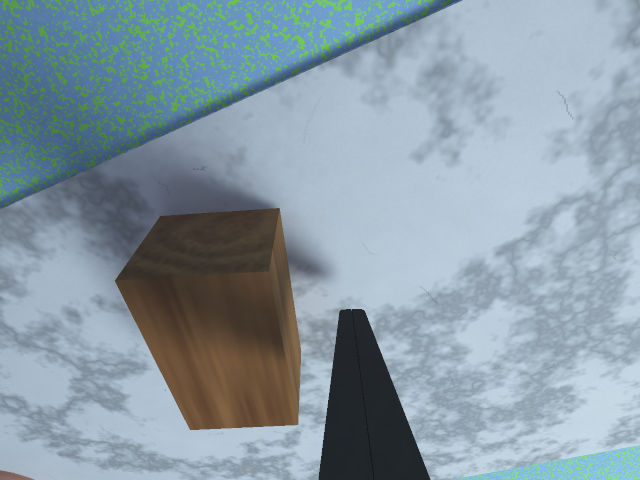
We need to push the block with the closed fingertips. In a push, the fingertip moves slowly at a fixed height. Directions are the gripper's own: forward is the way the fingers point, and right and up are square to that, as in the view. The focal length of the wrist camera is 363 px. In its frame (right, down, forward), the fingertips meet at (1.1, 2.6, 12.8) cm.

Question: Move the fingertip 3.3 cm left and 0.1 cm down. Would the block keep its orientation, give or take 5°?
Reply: Yes.

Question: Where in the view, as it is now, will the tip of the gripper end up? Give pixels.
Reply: (258, 317)

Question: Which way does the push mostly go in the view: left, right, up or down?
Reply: left

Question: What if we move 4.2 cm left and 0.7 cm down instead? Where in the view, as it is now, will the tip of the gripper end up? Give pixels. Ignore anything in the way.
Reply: (236, 329)

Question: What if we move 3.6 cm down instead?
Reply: (348, 376)

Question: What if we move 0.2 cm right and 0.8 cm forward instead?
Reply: (354, 297)

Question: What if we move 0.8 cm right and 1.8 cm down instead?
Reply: (370, 346)
